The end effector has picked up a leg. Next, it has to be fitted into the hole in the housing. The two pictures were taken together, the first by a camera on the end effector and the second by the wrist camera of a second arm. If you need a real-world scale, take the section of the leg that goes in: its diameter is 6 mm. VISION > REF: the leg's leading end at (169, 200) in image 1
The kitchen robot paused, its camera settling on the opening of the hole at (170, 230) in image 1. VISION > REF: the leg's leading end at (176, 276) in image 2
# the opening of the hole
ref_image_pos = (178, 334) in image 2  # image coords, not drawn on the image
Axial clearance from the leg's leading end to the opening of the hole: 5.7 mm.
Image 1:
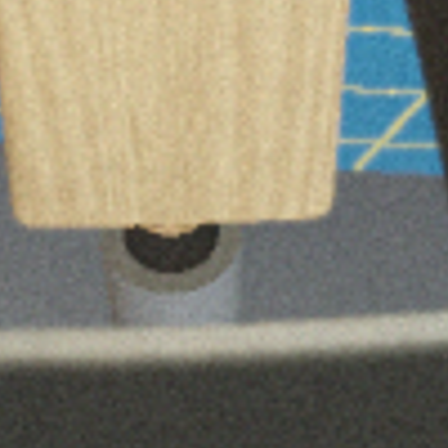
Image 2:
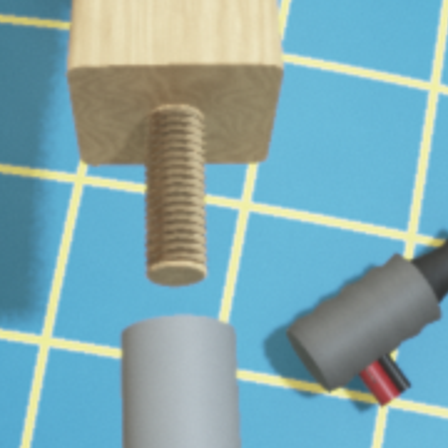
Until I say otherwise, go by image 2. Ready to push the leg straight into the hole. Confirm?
Yes. It's lined up and straight, so guide it straight in.
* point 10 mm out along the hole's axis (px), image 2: (175, 235)
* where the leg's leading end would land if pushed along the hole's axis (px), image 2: (178, 333)
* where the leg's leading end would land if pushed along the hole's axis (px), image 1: (170, 233)
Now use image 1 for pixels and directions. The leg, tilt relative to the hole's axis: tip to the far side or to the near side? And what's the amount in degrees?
0 deg
